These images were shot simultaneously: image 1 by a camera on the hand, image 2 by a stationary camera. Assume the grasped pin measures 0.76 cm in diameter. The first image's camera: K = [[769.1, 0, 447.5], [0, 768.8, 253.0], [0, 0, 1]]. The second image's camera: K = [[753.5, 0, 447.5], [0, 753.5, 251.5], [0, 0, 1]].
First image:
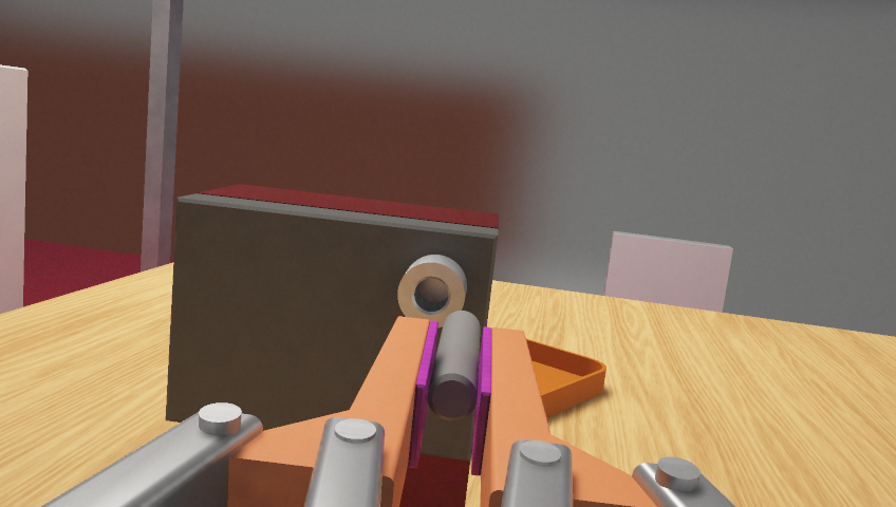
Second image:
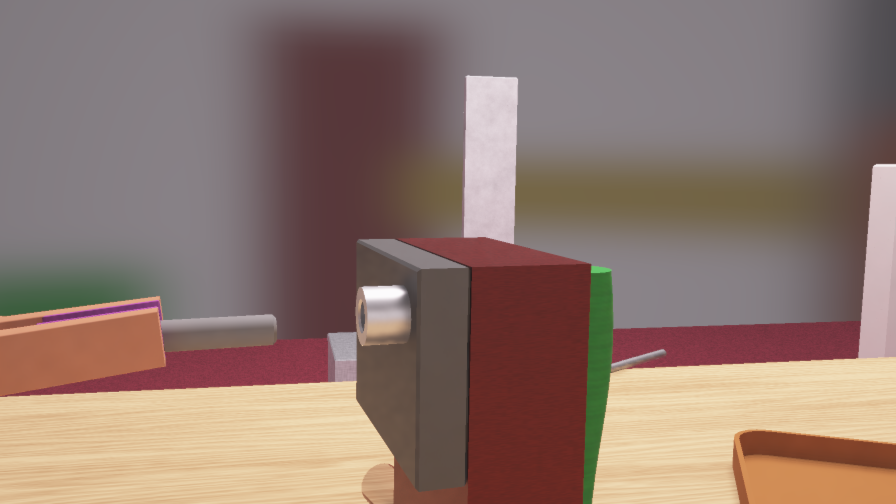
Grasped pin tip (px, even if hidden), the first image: (461, 327)
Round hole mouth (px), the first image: (431, 295)
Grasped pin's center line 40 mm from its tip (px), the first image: (452, 395)
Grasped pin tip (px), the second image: (275, 329)
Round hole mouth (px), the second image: (361, 316)
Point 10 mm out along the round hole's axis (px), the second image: (324, 318)
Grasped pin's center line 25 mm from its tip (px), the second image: (168, 335)
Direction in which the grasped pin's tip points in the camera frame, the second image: [0.95, -0.03, 0.32]
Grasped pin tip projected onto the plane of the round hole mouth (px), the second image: (367, 324)
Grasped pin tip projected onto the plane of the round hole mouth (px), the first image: (466, 302)
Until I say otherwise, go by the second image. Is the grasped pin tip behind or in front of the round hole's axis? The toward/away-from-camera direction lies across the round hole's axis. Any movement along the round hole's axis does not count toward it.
In front
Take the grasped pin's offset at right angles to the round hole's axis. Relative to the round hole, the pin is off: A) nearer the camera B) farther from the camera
A
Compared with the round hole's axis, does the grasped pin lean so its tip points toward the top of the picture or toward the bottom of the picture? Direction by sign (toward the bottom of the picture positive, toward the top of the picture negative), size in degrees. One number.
-1
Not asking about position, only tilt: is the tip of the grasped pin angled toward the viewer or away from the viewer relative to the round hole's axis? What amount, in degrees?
Away, 1°
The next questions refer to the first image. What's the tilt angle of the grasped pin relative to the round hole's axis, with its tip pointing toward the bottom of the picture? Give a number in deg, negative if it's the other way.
-1
